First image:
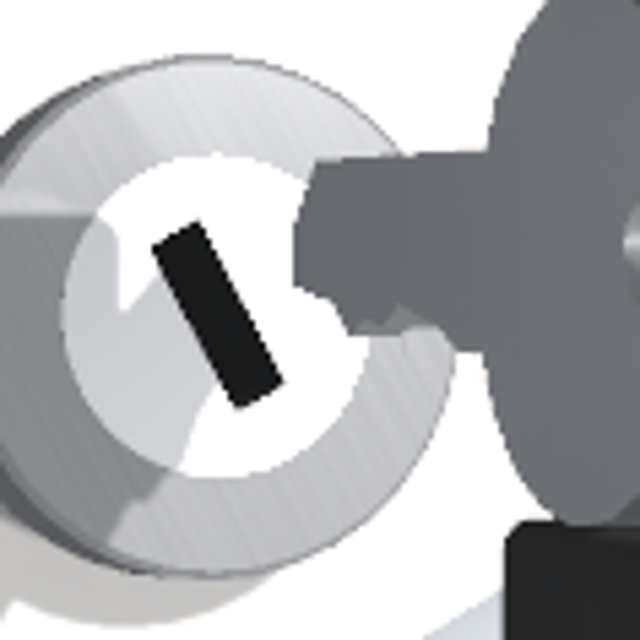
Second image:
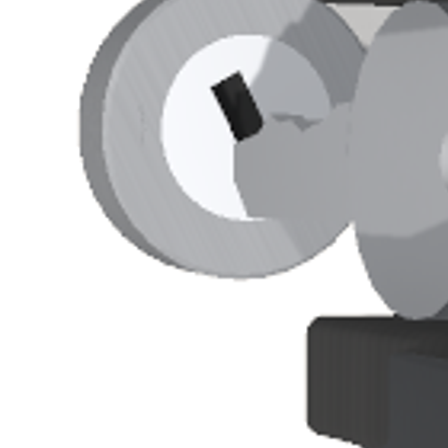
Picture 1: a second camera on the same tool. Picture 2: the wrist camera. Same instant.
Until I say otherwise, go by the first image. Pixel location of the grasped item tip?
x=315, y=256
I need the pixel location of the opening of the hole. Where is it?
x=217, y=315
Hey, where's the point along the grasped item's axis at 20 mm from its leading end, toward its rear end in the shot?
x=501, y=254
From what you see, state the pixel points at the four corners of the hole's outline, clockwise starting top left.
x=147, y=246, x=198, y=217, x=287, y=384, x=236, y=414
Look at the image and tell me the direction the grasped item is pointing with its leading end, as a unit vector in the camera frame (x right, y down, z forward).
[-0.36, 0.00, 0.93]
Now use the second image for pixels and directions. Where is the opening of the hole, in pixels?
x=248, y=127
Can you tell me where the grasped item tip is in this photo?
x=248, y=161
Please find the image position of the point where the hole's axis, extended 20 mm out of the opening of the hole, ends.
x=364, y=135
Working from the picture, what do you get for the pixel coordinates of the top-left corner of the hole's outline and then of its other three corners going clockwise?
x=210, y=87, x=239, y=70, x=286, y=167, x=257, y=184
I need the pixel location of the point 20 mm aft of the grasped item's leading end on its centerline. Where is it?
x=363, y=160
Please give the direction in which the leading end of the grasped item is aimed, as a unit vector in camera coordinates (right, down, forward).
[-0.36, 0.00, 0.93]
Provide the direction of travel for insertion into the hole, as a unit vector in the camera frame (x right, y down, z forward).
[-0.38, -0.04, 0.92]
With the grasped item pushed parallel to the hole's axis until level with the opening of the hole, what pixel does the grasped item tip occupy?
x=216, y=158
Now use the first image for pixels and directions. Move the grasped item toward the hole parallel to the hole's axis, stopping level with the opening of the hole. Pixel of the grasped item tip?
x=271, y=262
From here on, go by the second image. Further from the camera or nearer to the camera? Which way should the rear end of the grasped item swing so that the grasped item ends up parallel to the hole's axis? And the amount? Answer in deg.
further, 1 deg
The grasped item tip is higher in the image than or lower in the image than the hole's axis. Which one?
lower
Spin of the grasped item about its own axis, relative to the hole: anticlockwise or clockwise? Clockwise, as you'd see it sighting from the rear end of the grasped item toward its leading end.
clockwise
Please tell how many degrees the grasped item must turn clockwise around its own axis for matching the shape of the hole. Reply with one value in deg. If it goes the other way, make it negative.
-29
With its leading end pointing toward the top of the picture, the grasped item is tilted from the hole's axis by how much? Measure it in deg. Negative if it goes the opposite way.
-2
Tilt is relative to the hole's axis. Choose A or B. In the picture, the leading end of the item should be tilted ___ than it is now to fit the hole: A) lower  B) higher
B
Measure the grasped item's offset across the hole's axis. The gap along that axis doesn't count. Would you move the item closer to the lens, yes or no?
No
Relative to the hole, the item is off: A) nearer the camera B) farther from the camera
A
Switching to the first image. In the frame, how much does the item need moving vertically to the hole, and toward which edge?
2 mm, toward the bottom edge
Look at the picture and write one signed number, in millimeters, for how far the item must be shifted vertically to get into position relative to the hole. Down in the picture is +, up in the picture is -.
+2 mm
